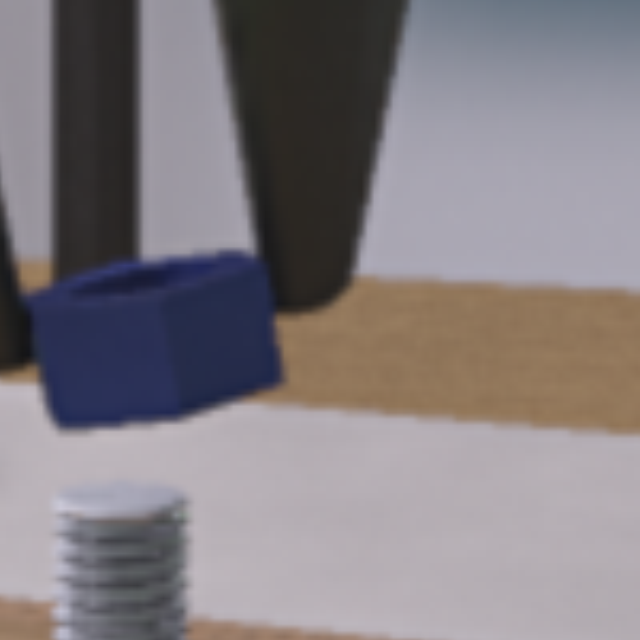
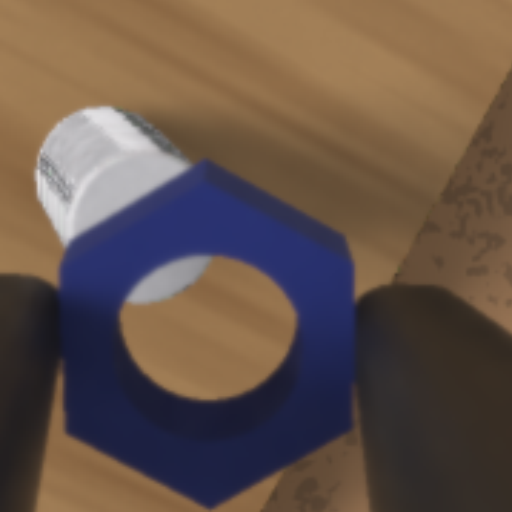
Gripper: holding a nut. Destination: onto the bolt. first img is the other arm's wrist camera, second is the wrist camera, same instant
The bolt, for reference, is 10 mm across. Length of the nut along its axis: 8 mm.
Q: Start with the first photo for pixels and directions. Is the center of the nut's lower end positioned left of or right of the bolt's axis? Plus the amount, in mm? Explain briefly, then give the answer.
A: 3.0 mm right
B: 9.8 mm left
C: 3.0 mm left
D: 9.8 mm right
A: Leading end at [164, 398], bolt at [121, 495]
Gap along the axis ≈ 7.7 mm
Pushed straight on, it lands at [163, 506]
Its miss has a component of 42.5 px right
Scale that way ≈ 14.26 px/mm
Offset = 42.5 / 14.26 = 3.0 mm
Answer: A

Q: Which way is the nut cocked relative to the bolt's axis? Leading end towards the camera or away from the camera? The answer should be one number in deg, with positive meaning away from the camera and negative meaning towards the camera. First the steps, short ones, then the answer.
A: If it were straight, the nut would be seen about 79° from end-on
It's seen about 79° from end-on
Its rear end leans 79 - 79 = 0°
Answer: 0

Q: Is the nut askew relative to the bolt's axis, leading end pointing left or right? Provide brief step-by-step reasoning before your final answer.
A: Leading end at [164, 398]
10 mm back along its center line: [137, 258]
If it were straight, that would be at [164, 255]
The difference has a component of 27.7 px left
At about 14.6 px/mm, that's 27.7 / 14.6 = 1.9 mm
Its rear end leans asin(1.9 / 10) = 11° that way, so its leading end points right
Answer: right

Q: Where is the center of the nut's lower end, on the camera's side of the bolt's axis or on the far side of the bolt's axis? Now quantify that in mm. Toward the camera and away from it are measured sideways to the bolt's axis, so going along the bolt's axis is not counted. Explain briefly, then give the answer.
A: The first photo: leading end at [164, 398], bolt at [121, 495]
The second photo: leading end at [208, 314], bolt at [144, 228]
Let g be the gap along the axis, d the offset away from the first photo's camera, and s the offset to the right in the first photo
s ≈ 3.0 mm
In the first photo it looks 6.7 mm out along the axis: 0.97 g + 0.23 d = 6.7
In the second photo it looks 6.2 mm out along the axis: 0.25 g - 0.72 d + 0.65 s = 6.2
Solving: g = 7.7 mm, d = -3.2 mm
Answer: 3.2 mm to the camera's side
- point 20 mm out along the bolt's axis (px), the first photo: [121, 215]
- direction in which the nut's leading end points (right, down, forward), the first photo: [0.17, 0.96, 0.20]
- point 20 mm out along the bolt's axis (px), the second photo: [202, 305]
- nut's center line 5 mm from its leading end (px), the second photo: [208, 334]
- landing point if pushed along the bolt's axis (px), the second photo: [186, 284]
